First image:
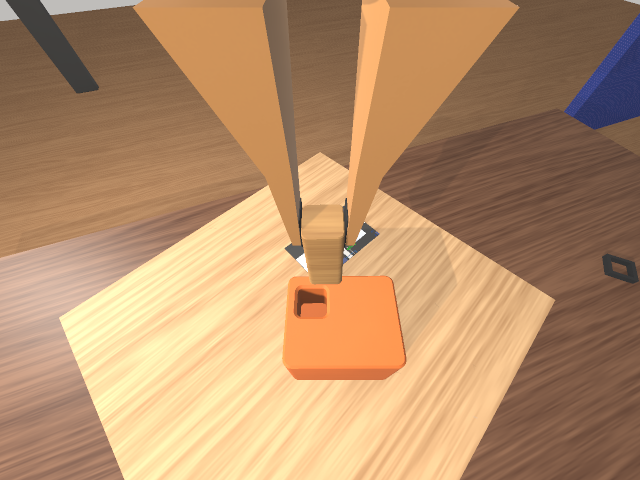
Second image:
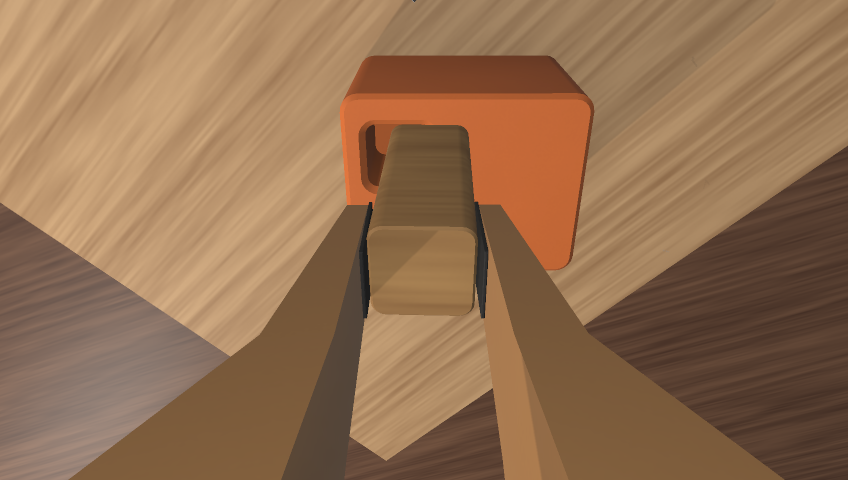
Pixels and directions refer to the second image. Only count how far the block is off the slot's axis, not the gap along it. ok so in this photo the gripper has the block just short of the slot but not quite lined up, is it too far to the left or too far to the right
too far to the right

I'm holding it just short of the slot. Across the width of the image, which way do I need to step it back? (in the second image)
To the left.

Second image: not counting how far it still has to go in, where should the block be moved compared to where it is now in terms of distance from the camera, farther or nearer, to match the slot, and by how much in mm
farther, 10.5 mm

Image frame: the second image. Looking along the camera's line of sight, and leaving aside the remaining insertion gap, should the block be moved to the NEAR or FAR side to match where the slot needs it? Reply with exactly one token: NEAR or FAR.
FAR

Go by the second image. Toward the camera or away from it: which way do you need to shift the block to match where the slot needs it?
Away

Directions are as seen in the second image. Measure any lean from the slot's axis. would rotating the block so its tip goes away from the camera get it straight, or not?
yes

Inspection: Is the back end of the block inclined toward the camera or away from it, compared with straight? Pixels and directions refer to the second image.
The back end is inclined 2° away from the camera.
